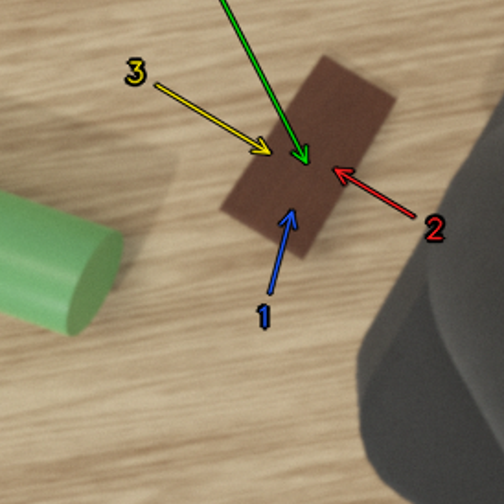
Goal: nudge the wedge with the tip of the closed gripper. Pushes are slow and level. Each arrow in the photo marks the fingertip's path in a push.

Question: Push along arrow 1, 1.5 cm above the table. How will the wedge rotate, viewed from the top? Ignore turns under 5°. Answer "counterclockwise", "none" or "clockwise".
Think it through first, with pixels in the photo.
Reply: The push goes from [269, 293] to [291, 211].
In the photo, it goes mostly up.
The center of mass is at [301, 171].
The push's line passes through the center of mass.
Pushing up, through the center of mass, slides it with almost no turn.
Answer: none
